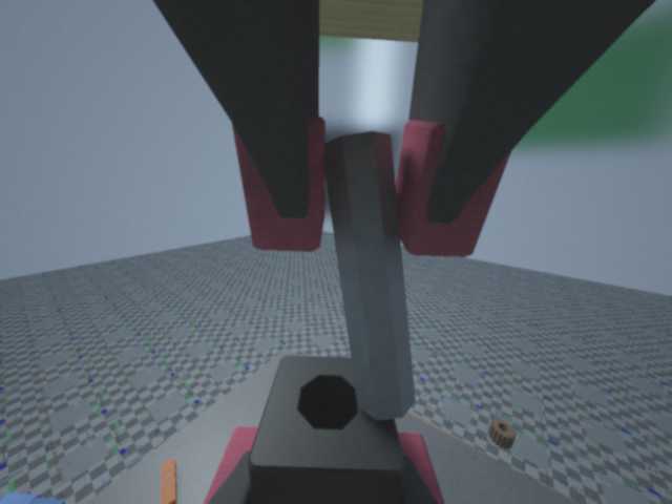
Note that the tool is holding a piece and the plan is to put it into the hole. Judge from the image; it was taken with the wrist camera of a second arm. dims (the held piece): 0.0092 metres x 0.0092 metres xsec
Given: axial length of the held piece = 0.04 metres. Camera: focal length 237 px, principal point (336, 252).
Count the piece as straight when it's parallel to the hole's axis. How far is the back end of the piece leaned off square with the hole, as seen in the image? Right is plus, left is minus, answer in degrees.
-11°
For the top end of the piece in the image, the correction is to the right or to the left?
right
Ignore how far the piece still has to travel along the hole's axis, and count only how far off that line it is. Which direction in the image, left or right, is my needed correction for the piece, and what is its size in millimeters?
Left, 9.1 mm
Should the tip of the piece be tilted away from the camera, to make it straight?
Yes
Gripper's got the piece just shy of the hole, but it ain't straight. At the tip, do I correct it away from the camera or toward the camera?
Away
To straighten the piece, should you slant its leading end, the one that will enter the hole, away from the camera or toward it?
away
